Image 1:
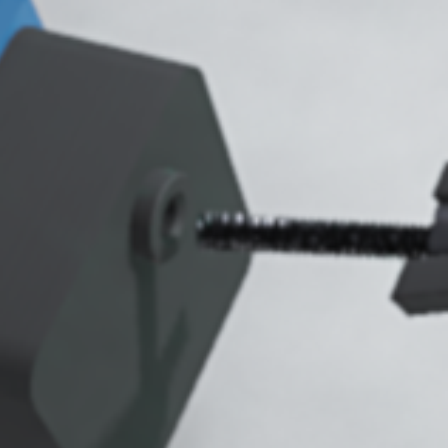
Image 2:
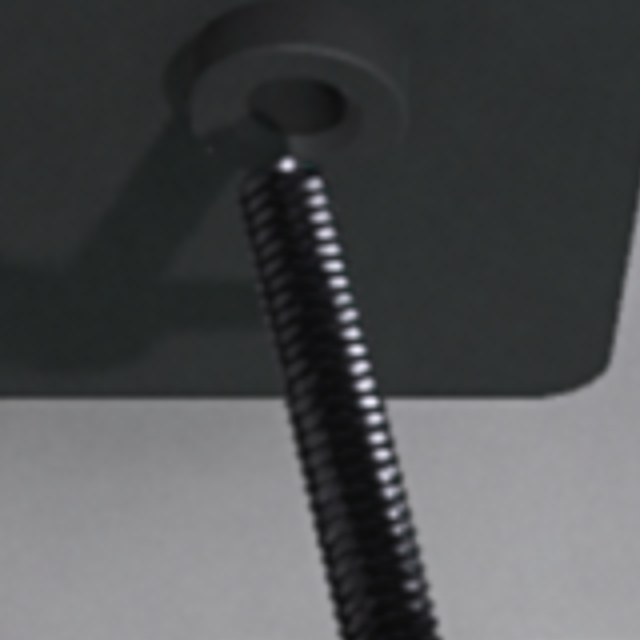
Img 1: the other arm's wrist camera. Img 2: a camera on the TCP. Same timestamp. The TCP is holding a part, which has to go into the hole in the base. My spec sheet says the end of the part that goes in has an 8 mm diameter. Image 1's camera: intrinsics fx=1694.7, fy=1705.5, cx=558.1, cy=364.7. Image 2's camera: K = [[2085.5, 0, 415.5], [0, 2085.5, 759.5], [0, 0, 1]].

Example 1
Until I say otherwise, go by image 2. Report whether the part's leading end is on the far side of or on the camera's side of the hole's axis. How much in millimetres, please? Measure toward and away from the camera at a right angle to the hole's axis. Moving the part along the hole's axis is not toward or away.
far side, 0.1 mm
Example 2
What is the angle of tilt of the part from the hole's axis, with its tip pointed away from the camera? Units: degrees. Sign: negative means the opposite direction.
1.3
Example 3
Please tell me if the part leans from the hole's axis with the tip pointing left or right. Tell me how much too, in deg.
left, 12.6 degrees
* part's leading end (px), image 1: (200, 231)
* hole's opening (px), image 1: (173, 219)
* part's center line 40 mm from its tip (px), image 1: (401, 241)
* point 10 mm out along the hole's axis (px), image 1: (220, 231)
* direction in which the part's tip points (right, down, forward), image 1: [-1.00, -0.05, 0.07]
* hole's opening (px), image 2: (297, 119)
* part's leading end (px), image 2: (282, 185)
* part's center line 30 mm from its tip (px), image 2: (360, 511)
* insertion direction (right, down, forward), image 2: [0.00, -0.95, 0.31]
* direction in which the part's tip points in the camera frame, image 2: [-0.22, -0.92, 0.31]
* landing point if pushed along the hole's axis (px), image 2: (284, 119)
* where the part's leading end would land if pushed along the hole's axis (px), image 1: (171, 223)
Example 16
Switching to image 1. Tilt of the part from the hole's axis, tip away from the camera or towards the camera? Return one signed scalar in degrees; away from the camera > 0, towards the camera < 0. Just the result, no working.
-5.8
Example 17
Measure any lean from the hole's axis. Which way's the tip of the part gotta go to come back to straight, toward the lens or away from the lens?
Away
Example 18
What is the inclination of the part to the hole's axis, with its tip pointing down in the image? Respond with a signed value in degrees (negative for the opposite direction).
11.3
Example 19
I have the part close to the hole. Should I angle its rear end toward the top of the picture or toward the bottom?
Bottom
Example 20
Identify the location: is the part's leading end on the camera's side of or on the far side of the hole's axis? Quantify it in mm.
camera's side, 0.5 mm
